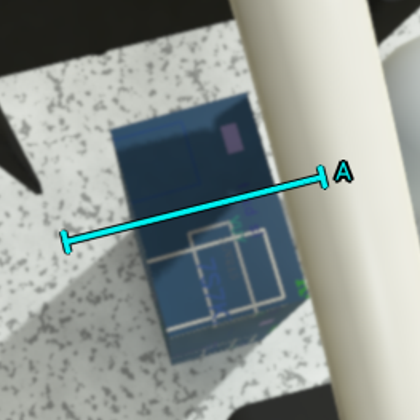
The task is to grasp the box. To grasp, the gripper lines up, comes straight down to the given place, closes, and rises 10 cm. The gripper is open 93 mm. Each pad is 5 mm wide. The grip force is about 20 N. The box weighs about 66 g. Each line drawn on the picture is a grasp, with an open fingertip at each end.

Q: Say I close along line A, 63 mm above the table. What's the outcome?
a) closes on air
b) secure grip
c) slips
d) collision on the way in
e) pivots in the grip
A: b
